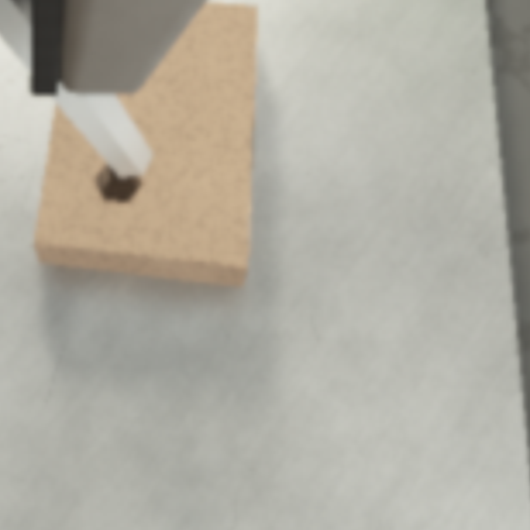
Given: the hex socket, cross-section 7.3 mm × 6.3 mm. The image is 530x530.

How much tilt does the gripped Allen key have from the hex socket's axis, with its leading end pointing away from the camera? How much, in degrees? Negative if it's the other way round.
9
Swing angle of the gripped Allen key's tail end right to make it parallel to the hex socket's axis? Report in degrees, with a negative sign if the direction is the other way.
9
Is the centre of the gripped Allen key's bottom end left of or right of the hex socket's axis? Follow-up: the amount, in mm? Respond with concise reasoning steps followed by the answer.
Leading end at (130, 156), hex socket at (118, 181)
Gap along the axis ≈ 10.0 mm
Pushed straight in, it lands at (131, 183)
Its miss has a component of 13.6 px right
Scale that way ≈ 6.8 px/mm
Offset = 13.6 / 6.8 = 2.0 mm
So: 2.0 mm right
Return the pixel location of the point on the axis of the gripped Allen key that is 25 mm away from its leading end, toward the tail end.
(94, 107)
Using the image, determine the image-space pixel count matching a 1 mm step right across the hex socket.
6.8
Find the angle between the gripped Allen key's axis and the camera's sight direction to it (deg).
16
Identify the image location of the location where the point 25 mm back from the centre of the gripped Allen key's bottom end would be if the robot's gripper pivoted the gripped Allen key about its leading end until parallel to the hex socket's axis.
(127, 73)
